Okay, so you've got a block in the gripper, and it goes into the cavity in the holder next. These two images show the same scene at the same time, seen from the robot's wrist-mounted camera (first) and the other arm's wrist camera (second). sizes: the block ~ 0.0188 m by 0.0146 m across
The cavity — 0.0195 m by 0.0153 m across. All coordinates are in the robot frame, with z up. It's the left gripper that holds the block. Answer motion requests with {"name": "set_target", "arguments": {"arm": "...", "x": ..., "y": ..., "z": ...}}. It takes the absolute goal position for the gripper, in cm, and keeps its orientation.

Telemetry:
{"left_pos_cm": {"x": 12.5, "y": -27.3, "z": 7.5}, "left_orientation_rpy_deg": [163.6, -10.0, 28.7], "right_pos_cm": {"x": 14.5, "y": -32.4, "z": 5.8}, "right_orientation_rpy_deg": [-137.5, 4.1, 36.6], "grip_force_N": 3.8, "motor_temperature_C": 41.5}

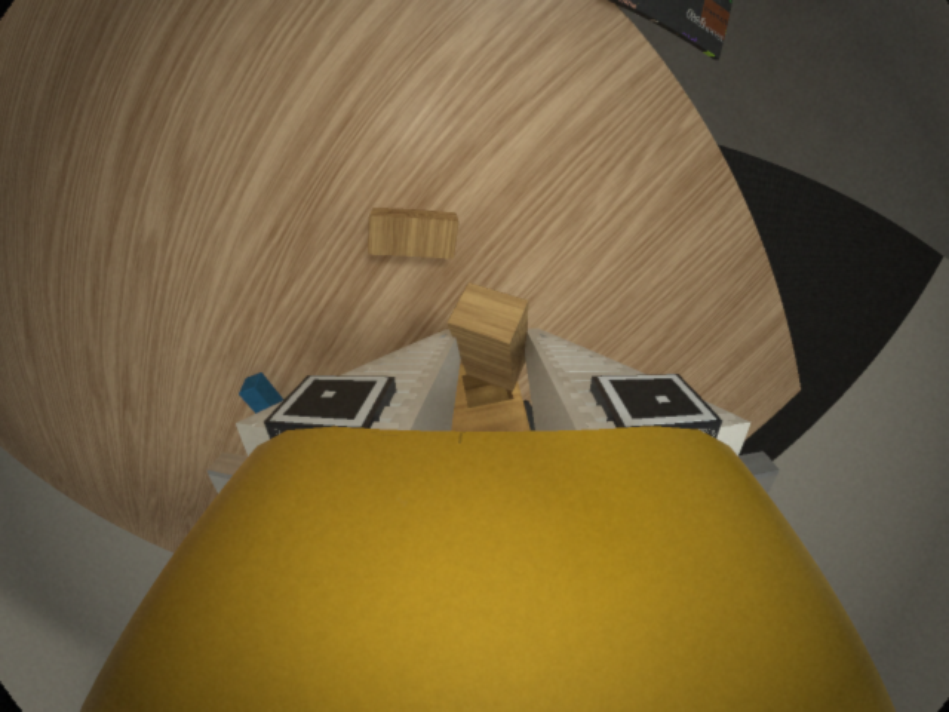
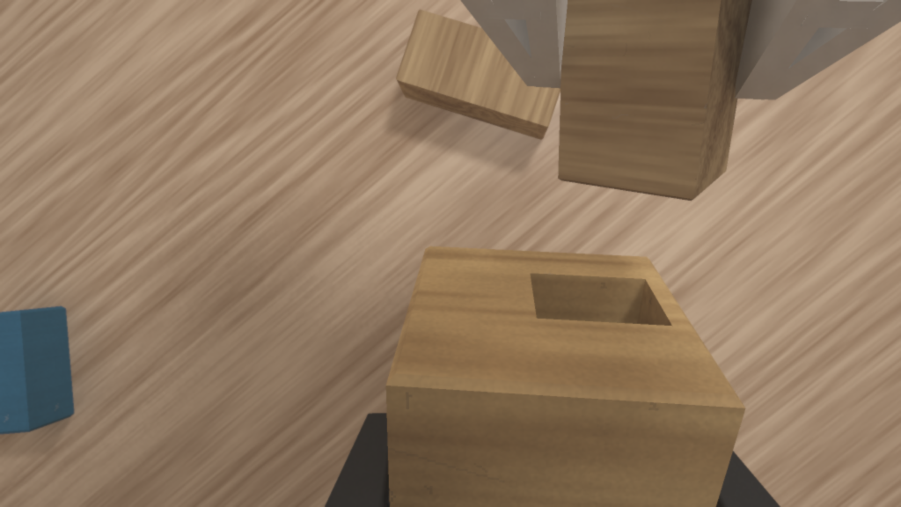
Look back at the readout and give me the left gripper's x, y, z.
{"x": 12.5, "y": -27.3, "z": 7.5}
